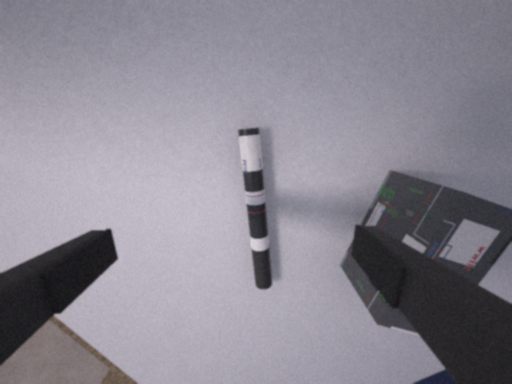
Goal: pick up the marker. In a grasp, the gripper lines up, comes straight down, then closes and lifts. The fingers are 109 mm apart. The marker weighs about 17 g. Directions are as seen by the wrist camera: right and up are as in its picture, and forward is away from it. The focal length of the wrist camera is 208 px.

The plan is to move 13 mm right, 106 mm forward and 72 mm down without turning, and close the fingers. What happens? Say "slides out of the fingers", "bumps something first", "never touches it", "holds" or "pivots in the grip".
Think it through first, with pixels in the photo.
Open fingertips: [203, 291] and [315, 289]
Their height above the table: 5 mm
Way in: clear.
Between the pads: nothing. They close 2 mm to the side of it.
Answer: never touches it

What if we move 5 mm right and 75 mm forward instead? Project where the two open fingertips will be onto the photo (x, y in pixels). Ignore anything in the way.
[183, 220] and [316, 218]

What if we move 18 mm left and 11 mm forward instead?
[96, 238] and [308, 234]

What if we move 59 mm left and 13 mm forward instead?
[19, 237] and [228, 234]

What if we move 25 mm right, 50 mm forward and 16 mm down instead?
[199, 249] and [355, 246]
